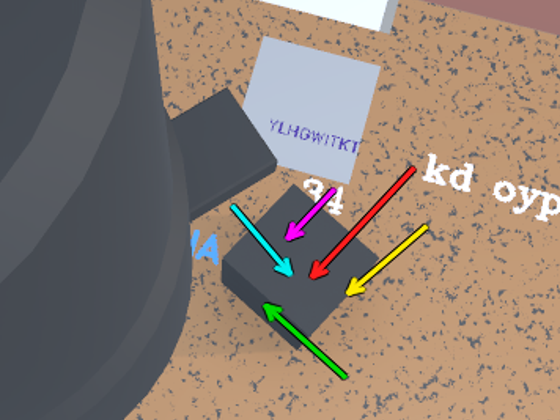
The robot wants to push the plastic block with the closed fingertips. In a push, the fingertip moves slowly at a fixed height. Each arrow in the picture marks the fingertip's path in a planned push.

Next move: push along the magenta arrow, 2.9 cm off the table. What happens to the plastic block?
It slides, and turns counterclockwise by about 20° (seen from above).
